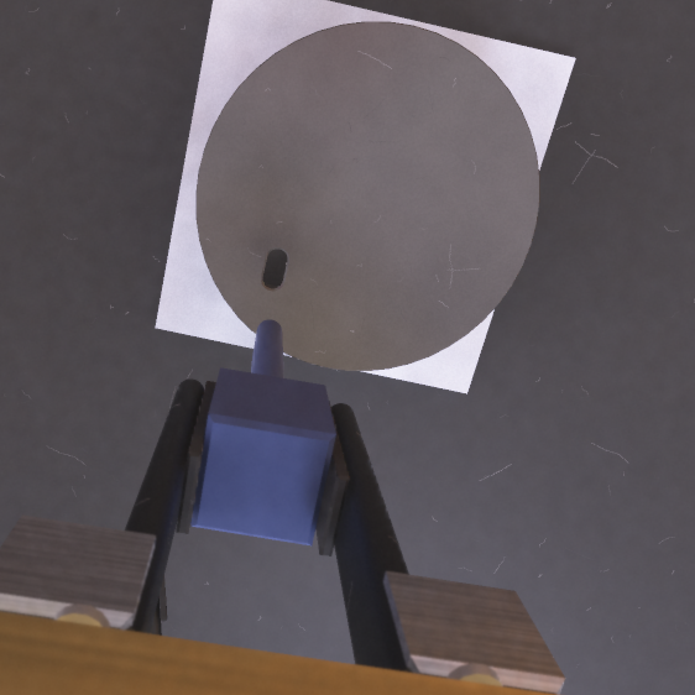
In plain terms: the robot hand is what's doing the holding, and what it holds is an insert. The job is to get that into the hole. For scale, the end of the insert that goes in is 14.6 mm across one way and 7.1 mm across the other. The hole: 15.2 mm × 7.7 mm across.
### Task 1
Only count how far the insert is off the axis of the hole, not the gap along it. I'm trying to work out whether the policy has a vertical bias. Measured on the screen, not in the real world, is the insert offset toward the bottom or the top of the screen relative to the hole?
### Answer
Bottom
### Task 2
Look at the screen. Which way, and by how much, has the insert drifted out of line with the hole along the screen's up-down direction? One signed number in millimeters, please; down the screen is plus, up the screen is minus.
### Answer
+9.9 mm
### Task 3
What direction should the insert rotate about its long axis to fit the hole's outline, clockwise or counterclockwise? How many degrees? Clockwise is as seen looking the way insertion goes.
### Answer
Clockwise, 3°
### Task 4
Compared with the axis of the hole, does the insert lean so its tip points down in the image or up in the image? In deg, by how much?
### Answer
0°
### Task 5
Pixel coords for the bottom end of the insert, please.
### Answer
(267, 344)
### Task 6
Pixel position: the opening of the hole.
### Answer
(275, 269)
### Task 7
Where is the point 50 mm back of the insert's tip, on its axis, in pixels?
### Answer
(264, 410)
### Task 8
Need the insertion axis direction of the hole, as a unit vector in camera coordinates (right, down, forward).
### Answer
[0.02, -0.28, 0.96]
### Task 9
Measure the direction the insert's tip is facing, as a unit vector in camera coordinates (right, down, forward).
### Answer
[0.03, -0.27, 0.96]
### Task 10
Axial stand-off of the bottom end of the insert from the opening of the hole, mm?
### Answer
Hard to tell when looking along the axis: probably 65 to 91 mm. A side view would settle it.
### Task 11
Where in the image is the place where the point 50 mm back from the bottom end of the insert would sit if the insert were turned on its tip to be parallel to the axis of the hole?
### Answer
(266, 411)
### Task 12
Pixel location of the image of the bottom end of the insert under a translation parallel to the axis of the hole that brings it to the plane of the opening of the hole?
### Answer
(267, 295)
